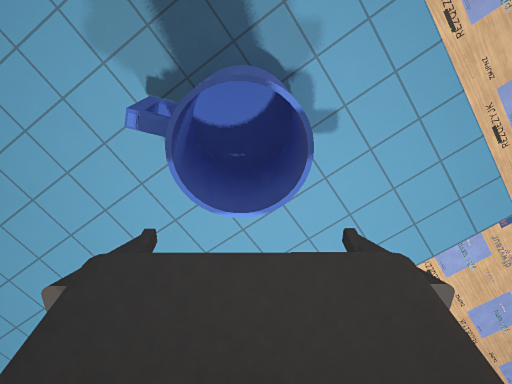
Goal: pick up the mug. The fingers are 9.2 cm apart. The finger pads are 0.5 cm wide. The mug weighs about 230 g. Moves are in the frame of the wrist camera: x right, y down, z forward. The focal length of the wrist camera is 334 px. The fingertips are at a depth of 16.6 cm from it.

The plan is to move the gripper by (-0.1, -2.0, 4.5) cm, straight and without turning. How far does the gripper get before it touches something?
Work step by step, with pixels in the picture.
Path of the gripper's tip: (250, 235) to (250, 194)
Height above the table: 13.0 cm to 8.1 cm
Nothing is in the way.
Answer: All the way
